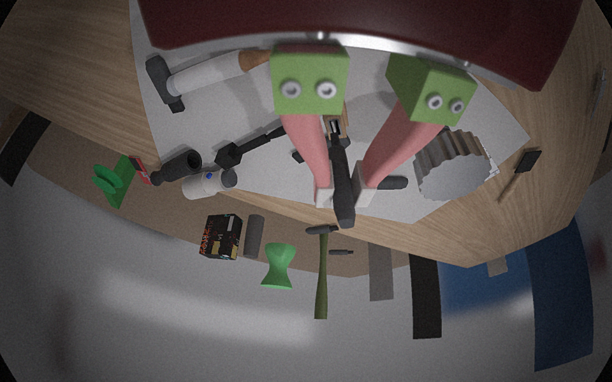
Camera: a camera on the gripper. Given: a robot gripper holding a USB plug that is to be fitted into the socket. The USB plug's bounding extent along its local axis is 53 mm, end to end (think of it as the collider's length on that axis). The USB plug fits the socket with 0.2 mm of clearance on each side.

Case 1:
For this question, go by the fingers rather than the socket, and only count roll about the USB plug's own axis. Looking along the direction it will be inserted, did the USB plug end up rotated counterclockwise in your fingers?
Yes

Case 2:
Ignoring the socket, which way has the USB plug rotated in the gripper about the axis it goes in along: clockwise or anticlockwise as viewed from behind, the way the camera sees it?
anticlockwise

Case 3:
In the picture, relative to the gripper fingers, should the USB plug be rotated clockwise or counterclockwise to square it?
It should be rotated clockwise.

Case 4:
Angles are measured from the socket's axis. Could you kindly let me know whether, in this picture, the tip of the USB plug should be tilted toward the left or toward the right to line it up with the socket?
The tip should be tilted toward the right.

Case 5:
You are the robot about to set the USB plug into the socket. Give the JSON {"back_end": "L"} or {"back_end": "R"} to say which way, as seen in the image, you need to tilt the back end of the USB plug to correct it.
{"back_end": "L"}

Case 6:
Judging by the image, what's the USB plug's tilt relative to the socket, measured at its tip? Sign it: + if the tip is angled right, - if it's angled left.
-4.2°

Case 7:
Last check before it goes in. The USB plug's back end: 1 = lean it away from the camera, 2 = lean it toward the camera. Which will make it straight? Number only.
2

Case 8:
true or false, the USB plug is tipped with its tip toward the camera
true
